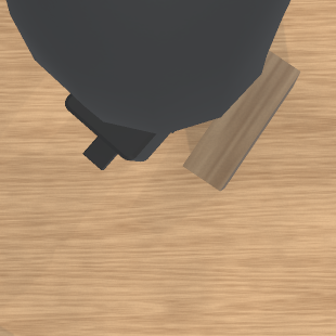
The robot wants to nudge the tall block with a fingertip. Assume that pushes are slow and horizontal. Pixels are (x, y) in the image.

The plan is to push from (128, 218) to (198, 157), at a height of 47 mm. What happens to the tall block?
It slides along with almost no turn.
